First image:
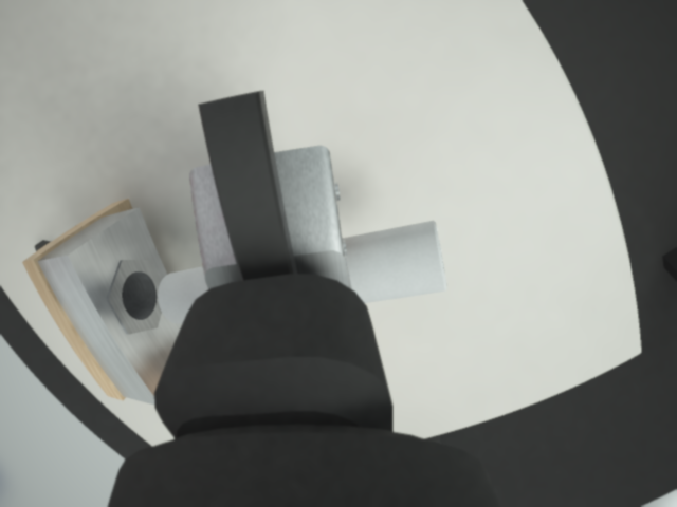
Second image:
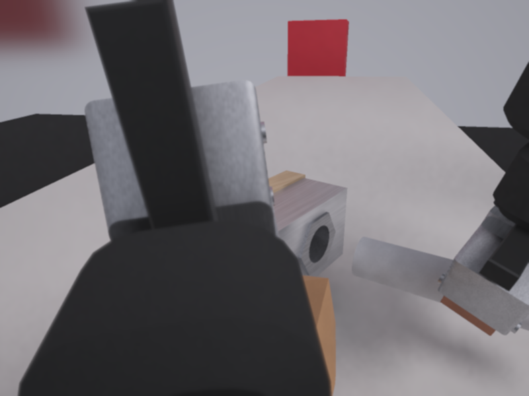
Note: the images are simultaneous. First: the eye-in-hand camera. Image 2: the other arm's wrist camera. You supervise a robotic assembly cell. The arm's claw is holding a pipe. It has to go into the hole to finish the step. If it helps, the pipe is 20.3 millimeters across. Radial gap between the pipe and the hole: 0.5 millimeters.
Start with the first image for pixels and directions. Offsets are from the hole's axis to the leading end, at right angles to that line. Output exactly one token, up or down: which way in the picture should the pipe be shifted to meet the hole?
up
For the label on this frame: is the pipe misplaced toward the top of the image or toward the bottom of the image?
Bottom
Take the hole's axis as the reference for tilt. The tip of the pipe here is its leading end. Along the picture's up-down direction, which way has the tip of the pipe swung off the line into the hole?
Downward
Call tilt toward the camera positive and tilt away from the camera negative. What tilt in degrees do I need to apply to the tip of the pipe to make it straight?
+3°
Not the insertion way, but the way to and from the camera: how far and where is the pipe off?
0.8 mm too close to the camera
